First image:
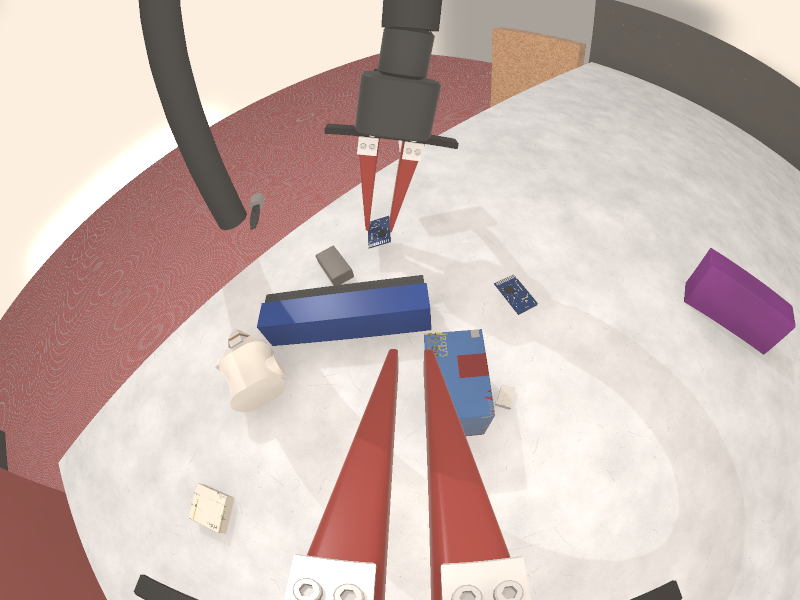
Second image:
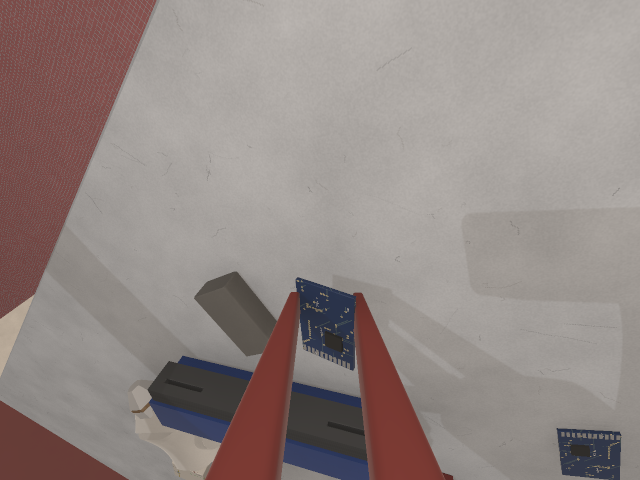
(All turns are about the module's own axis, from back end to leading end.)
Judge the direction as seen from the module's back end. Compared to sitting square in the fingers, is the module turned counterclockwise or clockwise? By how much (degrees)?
Clockwise, 27°
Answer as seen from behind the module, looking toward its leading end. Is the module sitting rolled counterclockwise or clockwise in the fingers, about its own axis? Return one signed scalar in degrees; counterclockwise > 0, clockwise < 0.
-27
